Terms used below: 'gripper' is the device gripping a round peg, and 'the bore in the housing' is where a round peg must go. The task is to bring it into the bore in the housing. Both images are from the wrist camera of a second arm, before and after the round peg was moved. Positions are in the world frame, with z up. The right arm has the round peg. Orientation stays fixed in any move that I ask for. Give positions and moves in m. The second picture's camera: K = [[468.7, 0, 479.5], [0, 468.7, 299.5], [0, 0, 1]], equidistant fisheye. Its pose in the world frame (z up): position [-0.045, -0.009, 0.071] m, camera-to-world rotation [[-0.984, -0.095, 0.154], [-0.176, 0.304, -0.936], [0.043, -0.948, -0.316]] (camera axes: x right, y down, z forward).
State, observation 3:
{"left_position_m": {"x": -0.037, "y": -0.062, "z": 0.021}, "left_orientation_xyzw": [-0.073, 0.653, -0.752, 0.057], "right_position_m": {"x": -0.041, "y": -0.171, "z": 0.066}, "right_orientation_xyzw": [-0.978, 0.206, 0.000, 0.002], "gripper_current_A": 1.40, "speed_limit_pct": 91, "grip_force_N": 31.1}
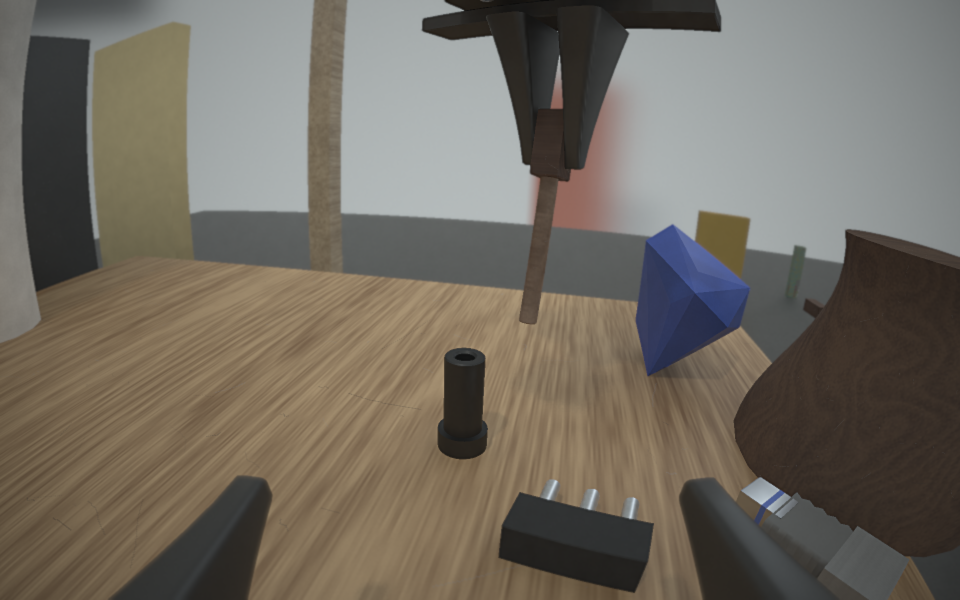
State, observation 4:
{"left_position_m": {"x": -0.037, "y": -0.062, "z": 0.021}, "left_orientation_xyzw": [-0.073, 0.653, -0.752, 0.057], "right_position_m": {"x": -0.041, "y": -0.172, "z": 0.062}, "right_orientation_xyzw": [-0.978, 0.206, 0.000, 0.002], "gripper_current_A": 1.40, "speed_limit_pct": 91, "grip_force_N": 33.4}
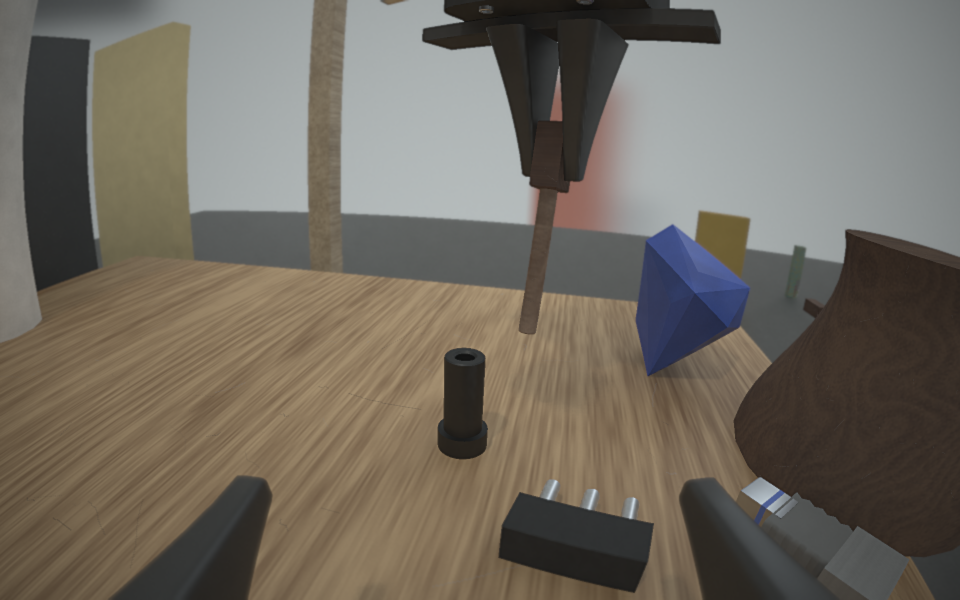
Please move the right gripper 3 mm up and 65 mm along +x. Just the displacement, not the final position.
{"x": 0.065, "y": 0.000, "z": 0.003}
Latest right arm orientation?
[-0.978, 0.206, 0.000, 0.002]
